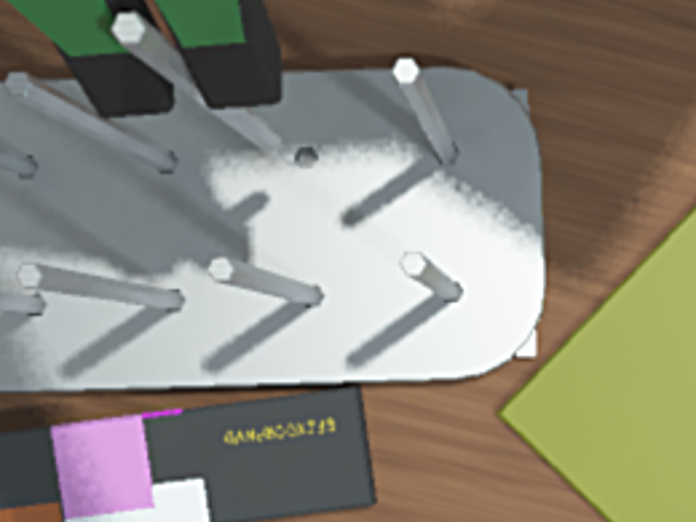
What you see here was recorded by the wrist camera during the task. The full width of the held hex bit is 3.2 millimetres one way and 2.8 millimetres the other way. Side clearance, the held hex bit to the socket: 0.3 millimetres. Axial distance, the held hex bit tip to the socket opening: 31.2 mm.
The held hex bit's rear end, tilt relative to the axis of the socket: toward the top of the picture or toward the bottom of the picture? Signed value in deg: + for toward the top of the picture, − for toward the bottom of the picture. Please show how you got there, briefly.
Leading end at (270, 141)
50 mm back along its center line: (186, 74)
If it were straight, that would be at (186, 74)
The difference has a component of 0.0 px toward the top of the picture
At about 9.66 px/mm, that's 0.0 / 9.66 = 0.0 mm
Its rear end leans asin(0.0 / 50) = 0° that way
=> 0

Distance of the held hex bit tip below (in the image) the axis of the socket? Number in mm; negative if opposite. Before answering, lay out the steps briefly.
Leading end at (270, 141), socket at (306, 157)
Gap along the axis ≈ 31.2 mm
Pushed straight in, it lands at (306, 169)
Its miss has a component of 11.6 px toward the bottom of the picture
Scale that way ≈ 6.48 px/mm
Offset = 11.6 / 6.48 = 1.8 mm
=> 1.8

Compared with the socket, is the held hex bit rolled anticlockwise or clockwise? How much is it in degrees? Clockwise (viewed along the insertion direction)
Hard to tell from this view: probably between 19° clockwise and 12° anticlockwise. A closer look or another angle would help.

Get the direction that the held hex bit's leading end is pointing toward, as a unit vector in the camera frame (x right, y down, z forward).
[0.01, -0.09, 1.00]

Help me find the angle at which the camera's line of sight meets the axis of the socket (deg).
11

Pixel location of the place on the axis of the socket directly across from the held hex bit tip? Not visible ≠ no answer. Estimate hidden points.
(271, 128)

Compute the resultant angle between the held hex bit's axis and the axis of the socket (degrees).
0
